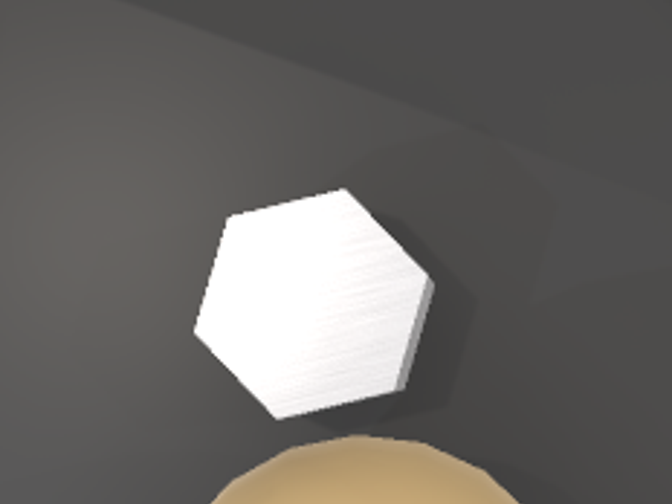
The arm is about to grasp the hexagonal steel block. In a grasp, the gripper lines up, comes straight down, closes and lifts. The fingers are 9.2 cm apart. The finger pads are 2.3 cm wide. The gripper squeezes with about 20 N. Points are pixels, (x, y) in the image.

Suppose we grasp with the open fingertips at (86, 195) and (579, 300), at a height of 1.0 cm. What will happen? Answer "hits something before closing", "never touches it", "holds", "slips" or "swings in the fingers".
holds
